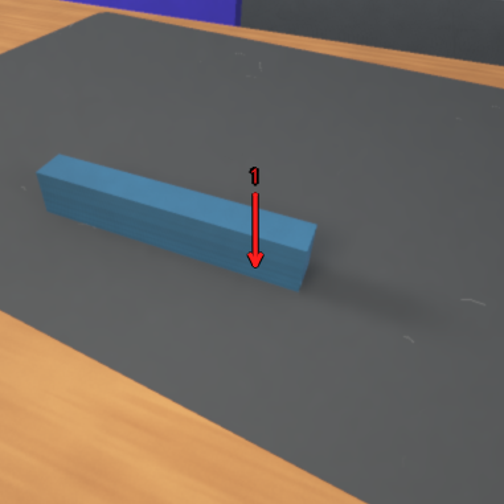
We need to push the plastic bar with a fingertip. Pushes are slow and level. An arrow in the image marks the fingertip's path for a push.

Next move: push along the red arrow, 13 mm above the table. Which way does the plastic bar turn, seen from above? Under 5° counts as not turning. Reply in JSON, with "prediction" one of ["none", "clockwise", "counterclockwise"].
{"prediction": "clockwise"}
